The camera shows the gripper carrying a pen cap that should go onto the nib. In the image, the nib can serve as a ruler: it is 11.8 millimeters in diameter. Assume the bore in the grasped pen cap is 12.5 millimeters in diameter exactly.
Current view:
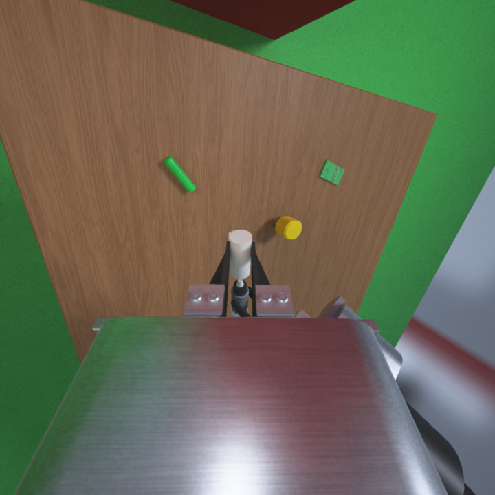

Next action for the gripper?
It's lined up and straight, so push it straight on.

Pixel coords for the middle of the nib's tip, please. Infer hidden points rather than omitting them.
[240, 280]

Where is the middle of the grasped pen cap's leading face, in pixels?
[240, 271]

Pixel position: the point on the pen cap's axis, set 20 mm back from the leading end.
[240, 253]

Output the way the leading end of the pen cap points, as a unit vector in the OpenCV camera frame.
[-0.03, 0.73, 0.68]

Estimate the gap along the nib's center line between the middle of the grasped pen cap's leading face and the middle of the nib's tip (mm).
11 mm

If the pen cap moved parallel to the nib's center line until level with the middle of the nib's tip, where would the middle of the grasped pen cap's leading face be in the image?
[240, 280]
